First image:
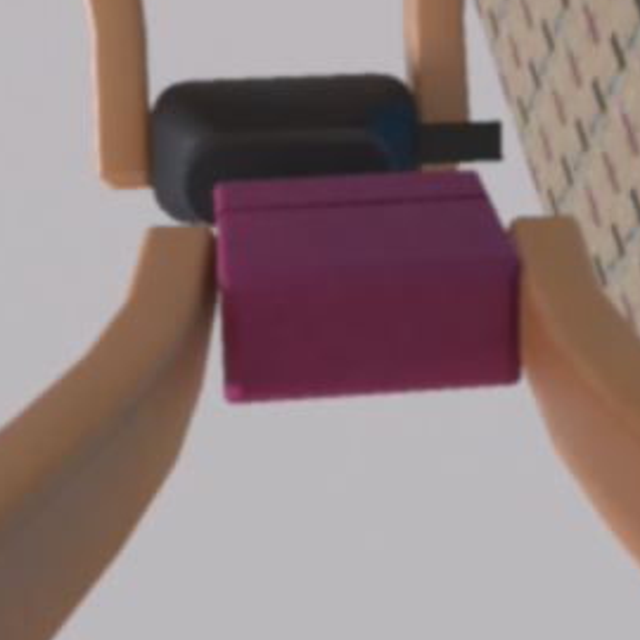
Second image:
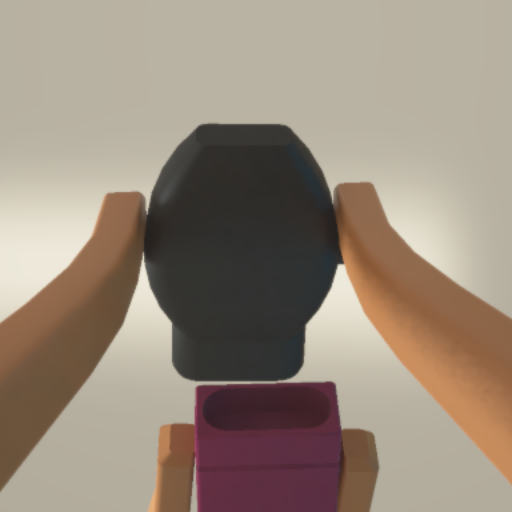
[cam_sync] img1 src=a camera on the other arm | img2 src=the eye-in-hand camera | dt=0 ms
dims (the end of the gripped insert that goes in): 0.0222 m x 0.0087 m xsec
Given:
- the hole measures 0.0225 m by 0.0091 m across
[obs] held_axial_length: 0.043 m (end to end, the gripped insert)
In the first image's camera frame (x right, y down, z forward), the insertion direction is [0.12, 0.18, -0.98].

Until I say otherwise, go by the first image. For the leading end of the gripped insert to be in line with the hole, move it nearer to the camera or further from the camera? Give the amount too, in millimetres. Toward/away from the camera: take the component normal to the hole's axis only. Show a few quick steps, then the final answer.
The first image: tip at (289, 184), hole at (349, 232)
The second image: tip at (238, 364), hole at (266, 408)
Let g be the gap along the axis, d the offset away from the first image's camera, and s the offset to the right in the first image
s ≈ -4.8 mm
In the first image it looks 6.1 mm out along the axis: 0.36 g - 0.93 d - 0.03 s = 6.1
In the second image it looks 6.8 mm out along the axis: 0.65 g + 0.76 d - 0.09 s = 6.8
Solving: g = 11.9 mm, d = -1.8 mm
So: Further, 1.8 mm

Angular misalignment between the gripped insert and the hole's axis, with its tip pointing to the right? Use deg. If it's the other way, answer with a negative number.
0

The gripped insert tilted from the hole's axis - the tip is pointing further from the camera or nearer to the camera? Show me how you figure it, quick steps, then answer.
Tip at (289, 184)
30 mm back along its center line: (284, 138)
If it were straight, that would be at (275, 99)
The difference has a component of 38.9 px further from the camera
At about 8.16 px/mm, that's 38.9 / 8.16 = 4.8 mm
Its tail end leans asin(4.8 / 30) = 9° that way, so its tip points nearer to the camera
So: Nearer

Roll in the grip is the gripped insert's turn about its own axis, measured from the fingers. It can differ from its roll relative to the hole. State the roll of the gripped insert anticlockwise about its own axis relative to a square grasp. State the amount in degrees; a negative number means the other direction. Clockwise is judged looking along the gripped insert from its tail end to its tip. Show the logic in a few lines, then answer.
Across its tip, its midline runs from (186, 189) to (391, 180)
Square in the fingers, that would run from (186, 189) to (391, 179)
So it's rolled about 0°
So: 0
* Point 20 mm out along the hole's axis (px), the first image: (332, 165)
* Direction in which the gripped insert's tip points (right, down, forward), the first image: [0.08, 0.03, -1.00]
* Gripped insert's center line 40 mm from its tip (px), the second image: (243, 151)
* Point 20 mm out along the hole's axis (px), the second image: (267, 324)
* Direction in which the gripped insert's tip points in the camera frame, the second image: [-0.03, 0.94, 0.35]
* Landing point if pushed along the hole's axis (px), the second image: (238, 413)
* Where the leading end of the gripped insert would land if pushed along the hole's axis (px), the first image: (296, 226)

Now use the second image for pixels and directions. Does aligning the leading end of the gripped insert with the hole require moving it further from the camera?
Yes

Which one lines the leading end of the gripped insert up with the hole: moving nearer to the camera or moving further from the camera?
Further
